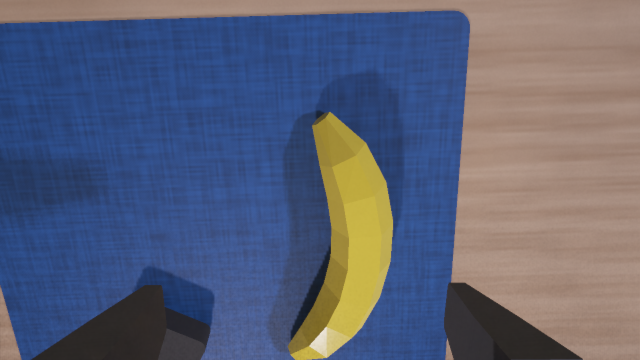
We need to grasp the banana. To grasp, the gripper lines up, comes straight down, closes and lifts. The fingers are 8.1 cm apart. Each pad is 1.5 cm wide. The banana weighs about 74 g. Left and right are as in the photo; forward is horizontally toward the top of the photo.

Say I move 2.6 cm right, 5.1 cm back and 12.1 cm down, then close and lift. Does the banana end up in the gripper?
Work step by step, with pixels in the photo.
Open fingertips: (280, 254) and (428, 253)
Their height above the table: 0.8 cm
Way in: clear.
The fingers overlap it by 2.0 cm from their tips.
Width at the pads: 3.3 cm
Once gripped, the pads press on it about 5° from head-on.
Weight: about 74 g
Center of mass: (347, 256), 0.7 cm horizontally from the middle of where it's gripped
The pads can hold that.
Answer: Yes
